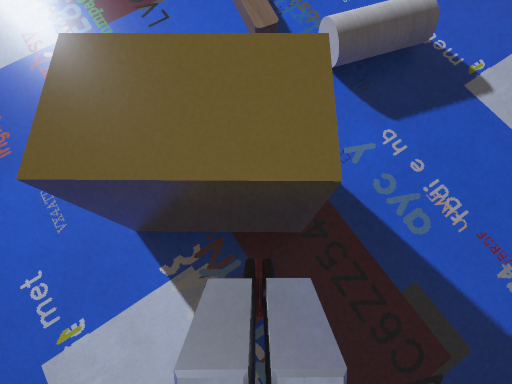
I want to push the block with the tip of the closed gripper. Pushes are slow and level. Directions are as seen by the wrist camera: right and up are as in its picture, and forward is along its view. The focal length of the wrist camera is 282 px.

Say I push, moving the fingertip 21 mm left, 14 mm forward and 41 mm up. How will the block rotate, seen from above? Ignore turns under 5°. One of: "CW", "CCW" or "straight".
straight

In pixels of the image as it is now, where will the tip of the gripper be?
[218, 187]

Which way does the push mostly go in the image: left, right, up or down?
up
